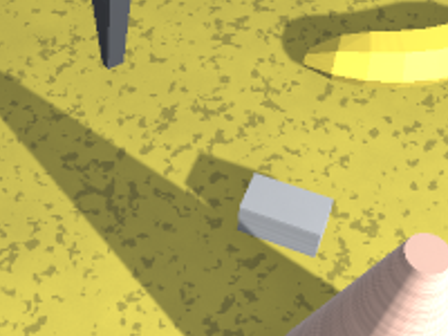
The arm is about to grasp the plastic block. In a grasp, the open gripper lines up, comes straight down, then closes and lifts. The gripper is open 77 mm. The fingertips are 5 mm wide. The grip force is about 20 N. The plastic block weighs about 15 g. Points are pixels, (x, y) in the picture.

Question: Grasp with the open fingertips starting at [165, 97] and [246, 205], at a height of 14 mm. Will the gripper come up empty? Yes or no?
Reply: Yes
